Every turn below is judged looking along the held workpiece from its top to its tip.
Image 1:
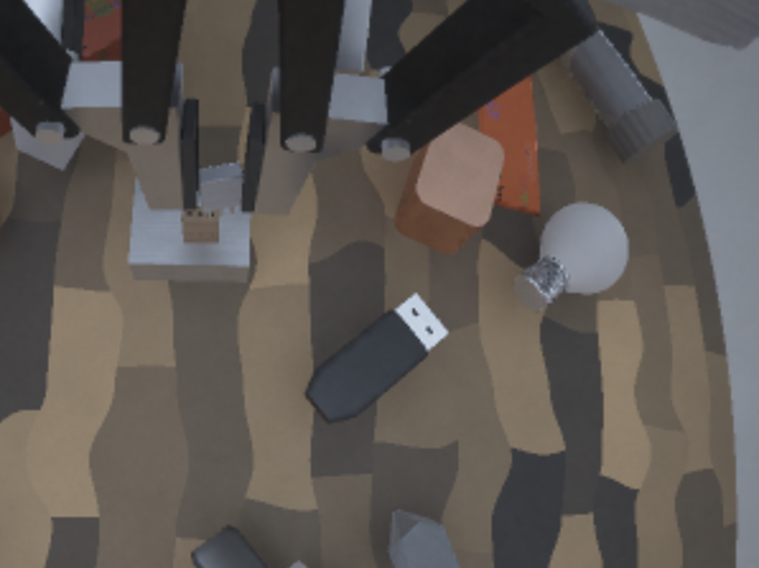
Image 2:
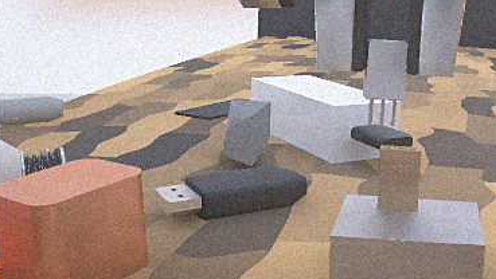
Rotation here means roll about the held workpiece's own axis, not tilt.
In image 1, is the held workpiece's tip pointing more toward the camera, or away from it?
away
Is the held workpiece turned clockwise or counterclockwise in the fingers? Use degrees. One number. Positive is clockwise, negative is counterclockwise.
-14.5
